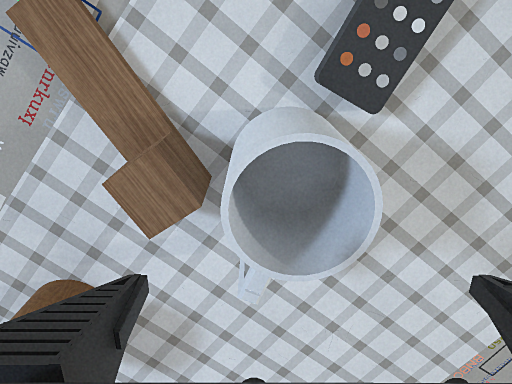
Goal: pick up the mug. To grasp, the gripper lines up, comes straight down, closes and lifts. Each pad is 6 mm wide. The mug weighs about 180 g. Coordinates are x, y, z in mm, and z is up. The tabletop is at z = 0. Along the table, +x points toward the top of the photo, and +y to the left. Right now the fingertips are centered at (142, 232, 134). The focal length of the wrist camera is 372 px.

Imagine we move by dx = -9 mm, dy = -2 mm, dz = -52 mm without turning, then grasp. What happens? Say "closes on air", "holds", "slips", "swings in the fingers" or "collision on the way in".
closes on air
